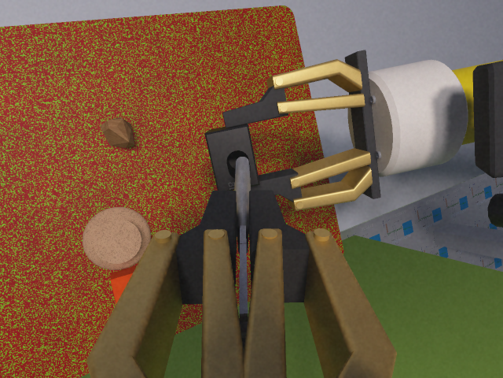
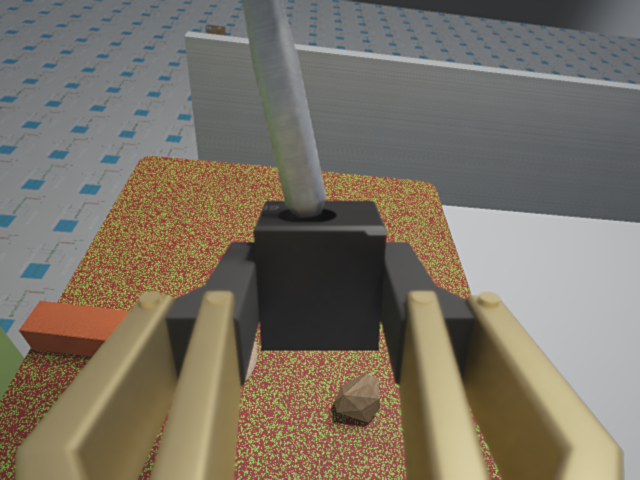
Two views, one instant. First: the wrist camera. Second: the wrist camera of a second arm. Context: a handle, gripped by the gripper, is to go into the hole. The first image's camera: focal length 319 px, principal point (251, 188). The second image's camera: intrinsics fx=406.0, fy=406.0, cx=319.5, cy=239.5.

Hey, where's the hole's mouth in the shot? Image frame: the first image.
(238, 165)
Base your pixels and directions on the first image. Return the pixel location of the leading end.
(242, 163)
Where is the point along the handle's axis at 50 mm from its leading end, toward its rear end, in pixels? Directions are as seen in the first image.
(242, 204)
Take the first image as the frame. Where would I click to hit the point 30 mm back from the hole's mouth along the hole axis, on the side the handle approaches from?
(239, 175)
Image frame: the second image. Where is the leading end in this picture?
(308, 214)
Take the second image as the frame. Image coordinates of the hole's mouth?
(307, 214)
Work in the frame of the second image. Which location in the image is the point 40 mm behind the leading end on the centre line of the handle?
(275, 64)
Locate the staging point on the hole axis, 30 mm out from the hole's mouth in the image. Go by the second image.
(305, 106)
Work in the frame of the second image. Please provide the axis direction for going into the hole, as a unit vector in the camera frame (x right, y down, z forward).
[0.00, 0.92, 0.39]
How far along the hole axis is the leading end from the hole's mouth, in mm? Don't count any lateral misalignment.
0.9 mm
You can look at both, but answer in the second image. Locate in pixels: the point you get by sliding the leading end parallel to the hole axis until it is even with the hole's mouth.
(308, 217)
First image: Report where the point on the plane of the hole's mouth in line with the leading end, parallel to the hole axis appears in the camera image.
(242, 163)
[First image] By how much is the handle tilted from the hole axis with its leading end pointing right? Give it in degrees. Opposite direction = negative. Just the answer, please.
1
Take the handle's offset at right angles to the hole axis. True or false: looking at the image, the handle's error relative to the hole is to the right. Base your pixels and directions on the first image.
True
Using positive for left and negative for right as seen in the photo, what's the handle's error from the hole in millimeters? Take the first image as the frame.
-2.2 mm
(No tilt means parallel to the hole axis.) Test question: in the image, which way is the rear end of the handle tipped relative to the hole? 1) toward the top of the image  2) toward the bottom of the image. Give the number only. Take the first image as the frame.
2
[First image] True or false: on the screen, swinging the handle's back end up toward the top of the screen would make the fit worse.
False
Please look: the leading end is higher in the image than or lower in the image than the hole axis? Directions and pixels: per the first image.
Higher
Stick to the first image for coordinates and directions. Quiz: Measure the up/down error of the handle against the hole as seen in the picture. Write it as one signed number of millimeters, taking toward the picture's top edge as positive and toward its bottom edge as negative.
+0.9 mm
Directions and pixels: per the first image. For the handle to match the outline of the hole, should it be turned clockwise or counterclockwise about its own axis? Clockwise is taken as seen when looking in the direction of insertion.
Counterclockwise
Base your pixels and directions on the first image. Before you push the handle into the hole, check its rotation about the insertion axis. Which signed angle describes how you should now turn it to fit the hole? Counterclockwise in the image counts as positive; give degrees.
+11°
